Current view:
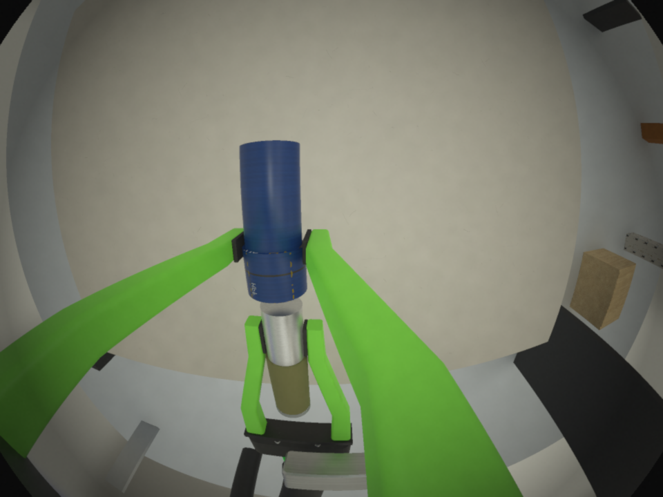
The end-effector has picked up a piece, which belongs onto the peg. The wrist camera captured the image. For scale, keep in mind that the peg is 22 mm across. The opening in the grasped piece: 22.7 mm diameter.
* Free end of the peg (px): (281,304)
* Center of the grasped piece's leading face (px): (277,289)
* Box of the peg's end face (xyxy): [260, 293, 302, 316]
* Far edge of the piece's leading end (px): (276,277)
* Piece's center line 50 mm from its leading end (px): (270,180)
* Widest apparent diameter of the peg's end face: 43 px
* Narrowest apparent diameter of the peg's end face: 22 px
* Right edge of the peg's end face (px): (302,302)
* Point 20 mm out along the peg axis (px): (278,268)
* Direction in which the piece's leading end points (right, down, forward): [0.01, 0.96, 0.29]
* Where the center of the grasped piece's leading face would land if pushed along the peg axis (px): (279,308)

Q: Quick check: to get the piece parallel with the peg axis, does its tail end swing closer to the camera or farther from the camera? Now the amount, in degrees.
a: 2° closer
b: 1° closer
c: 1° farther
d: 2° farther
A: a

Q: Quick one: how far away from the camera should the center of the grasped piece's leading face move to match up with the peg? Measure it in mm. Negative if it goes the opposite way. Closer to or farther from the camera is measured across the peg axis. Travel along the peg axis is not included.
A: 3.8

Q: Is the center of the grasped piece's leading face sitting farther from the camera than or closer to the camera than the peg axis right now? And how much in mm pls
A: Closer, 3.8 mm
